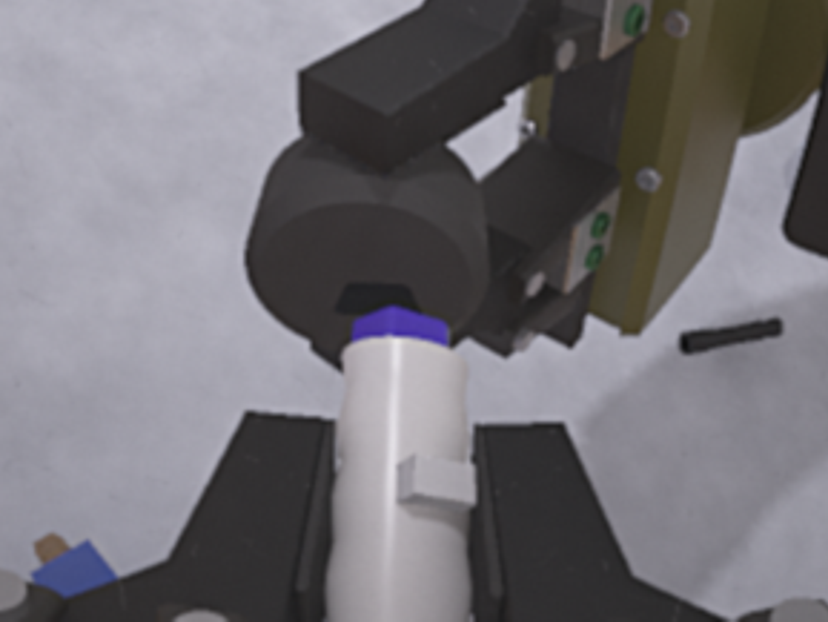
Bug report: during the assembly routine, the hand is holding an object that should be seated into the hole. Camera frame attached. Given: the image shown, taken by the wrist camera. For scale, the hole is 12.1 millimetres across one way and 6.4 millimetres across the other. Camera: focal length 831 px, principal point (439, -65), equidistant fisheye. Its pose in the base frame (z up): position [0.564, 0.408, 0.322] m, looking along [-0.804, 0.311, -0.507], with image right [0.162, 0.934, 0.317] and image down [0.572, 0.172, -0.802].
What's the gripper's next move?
Tilt the object's tail end 14 degrees closer to the camera, pivoting on its tip. Roll it 28 degrees counterclockwise, as seen from its tail end. Shift the object 3.9 mm left and 7.0 mm farther from the camera. Then slide it straight in.
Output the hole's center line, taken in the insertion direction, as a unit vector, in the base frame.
[-0.95, 0.23, -0.23]
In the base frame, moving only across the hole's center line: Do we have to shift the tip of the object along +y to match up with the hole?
no
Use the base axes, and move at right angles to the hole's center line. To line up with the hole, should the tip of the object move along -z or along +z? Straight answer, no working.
-z
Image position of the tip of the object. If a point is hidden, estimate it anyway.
(407, 325)
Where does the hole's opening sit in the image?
(377, 300)
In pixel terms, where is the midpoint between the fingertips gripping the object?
(402, 479)
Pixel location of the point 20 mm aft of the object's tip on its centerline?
(402, 480)
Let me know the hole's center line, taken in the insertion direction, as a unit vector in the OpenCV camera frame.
[-0.01, -0.32, 0.95]
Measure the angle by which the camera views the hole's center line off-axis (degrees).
44
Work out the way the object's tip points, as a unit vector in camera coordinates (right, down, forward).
[0.00, -0.54, 0.84]
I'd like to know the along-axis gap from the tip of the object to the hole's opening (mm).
11.4
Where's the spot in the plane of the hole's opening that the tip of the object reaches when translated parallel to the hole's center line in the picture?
(409, 263)
